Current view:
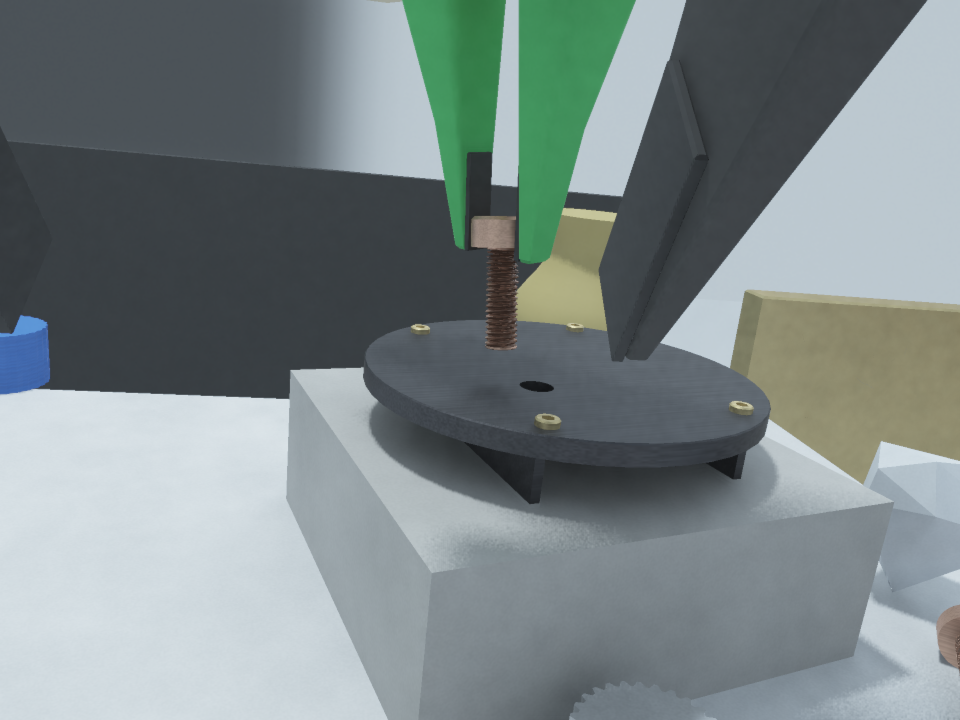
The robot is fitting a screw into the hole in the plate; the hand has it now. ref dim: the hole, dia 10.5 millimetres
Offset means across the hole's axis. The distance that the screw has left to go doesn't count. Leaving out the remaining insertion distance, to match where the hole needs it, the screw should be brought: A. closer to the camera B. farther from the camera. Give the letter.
A
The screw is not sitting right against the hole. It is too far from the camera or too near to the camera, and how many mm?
Too far from the camera, by 4.5 mm.
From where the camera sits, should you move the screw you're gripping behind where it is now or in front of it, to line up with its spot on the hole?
In front
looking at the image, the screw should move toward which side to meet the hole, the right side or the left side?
the right side
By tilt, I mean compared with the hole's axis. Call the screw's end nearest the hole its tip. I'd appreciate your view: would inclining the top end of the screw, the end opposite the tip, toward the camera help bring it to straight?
Yes
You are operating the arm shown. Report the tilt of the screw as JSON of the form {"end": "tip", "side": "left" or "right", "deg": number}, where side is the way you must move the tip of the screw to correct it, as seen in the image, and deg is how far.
{"end": "tip", "side": "left", "deg": 5}
